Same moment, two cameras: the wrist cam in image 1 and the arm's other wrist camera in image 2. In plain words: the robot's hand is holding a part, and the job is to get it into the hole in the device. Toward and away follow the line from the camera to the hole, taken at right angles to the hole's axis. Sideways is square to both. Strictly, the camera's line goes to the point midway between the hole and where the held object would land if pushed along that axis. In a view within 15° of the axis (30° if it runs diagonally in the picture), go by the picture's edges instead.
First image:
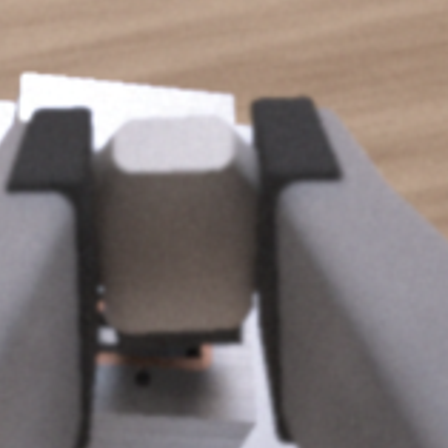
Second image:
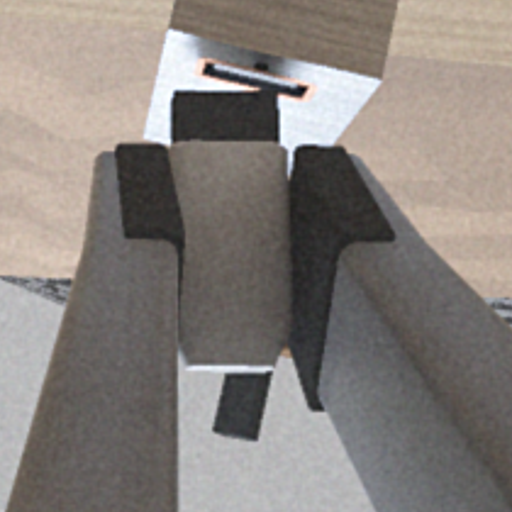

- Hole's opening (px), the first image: (141, 334)
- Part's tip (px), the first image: (179, 327)
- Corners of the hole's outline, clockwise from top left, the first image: (78, 308), (201, 317), (203, 360), (78, 352)
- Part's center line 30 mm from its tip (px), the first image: (174, 191)
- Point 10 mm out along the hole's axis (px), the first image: (159, 294)
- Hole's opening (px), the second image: (254, 80)
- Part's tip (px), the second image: (223, 95)
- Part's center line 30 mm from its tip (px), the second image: (228, 302)
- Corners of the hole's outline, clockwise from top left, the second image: (205, 60), (310, 85), (302, 99), (200, 75)
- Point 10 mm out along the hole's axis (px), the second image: (239, 144)
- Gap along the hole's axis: 4 mm
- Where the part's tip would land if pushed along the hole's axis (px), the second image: (229, 72)
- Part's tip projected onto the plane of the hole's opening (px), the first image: (172, 342)
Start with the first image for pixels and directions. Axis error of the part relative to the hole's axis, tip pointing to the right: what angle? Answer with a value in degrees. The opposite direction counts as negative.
12.6
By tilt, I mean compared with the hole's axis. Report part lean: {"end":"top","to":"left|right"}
{"end":"top","to":"left"}
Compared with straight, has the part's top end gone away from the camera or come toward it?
Toward
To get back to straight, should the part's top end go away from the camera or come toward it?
Away
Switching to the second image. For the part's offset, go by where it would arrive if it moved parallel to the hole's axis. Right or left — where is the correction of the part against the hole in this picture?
Right
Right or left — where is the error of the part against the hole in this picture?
Left
